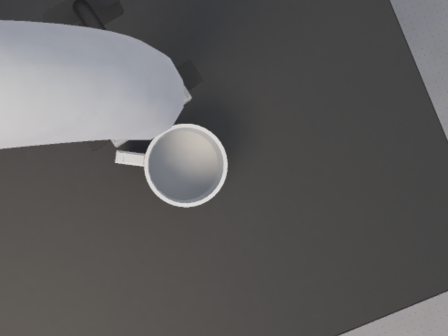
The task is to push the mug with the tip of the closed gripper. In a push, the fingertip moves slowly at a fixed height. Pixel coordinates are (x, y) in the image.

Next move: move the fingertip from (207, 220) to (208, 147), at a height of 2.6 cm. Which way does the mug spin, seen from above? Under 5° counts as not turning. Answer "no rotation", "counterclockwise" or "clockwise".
counterclockwise
